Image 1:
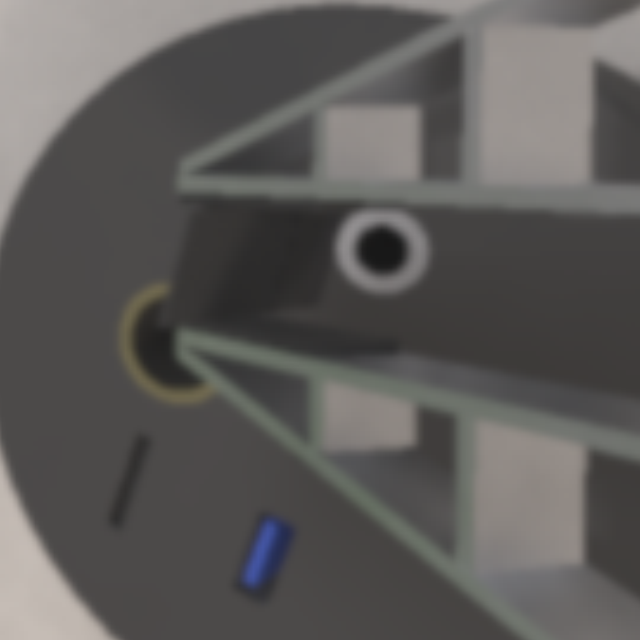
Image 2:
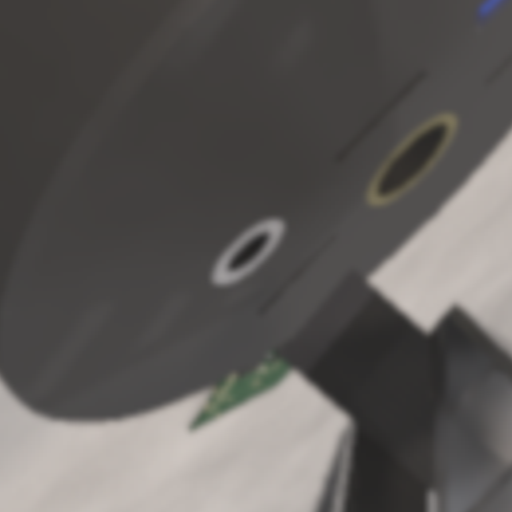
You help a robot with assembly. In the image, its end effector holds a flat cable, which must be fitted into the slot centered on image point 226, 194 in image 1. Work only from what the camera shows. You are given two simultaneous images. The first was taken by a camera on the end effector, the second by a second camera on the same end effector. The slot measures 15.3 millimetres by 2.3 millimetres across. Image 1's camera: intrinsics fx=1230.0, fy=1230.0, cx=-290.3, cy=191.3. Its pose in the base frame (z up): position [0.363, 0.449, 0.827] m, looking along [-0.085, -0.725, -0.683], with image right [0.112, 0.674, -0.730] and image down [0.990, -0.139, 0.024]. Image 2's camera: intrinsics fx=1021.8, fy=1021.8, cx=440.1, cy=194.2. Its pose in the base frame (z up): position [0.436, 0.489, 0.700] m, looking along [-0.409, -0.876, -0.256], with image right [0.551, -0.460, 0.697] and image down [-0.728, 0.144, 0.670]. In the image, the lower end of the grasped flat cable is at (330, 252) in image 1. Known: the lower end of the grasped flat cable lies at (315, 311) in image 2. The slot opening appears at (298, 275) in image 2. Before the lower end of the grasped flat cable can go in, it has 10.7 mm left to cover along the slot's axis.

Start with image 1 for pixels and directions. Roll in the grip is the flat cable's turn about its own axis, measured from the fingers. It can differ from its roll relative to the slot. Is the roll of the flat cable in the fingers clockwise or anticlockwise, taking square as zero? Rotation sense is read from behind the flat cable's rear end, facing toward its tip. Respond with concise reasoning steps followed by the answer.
Across its tip, its midline runs from (314, 304) to (346, 199)
Square in the fingers, that would run from (330, 308) to (330, 196)
So it's rolled about 17° clockwise
Final answer: Clockwise

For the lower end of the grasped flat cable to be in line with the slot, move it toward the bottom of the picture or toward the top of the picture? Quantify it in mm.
Up, 9.0 mm

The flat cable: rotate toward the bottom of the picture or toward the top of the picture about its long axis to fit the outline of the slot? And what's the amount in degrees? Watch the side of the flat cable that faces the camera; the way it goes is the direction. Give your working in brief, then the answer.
Across its tip, its midline runs from (314, 304) to (346, 199)
Matched to the slot, that would run from (313, 303) to (348, 199)
So it's rolled about 1° toward the top of the picture
Final answer: Down, 1°

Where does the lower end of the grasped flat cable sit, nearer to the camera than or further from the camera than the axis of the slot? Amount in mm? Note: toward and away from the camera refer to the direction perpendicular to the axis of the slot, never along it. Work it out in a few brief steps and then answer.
Image 1: tip at (330, 252), slot at (226, 194)
Image 2: tip at (315, 311), slot at (298, 275)
Let g be the gap along the axis, d the offset away from image 1's camera, and s the offset downward in image 1
s ≈ 9.0 mm
In image 1 it looks -11.4 mm out along the axis: 0.41 g + 0.91 d - 0.05 s = -11.4
In image 2 it looks 4.6 mm out along the axis: 0.96 g + 0.25 d - 0.16 s = 4.6
Solving: g = 10.7 mm, d = -16.8 mm
Final answer: Nearer, 16.8 mm

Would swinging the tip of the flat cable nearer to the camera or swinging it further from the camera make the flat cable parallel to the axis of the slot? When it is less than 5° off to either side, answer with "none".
Further

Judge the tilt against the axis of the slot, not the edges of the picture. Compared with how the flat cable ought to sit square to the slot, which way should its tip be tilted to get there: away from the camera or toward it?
Away from the camera
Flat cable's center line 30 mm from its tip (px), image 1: (175, 268)
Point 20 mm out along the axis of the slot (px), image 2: (395, 376)
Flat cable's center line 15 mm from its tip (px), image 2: (409, 393)
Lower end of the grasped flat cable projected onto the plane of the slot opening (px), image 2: (258, 251)
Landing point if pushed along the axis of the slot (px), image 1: (362, 247)
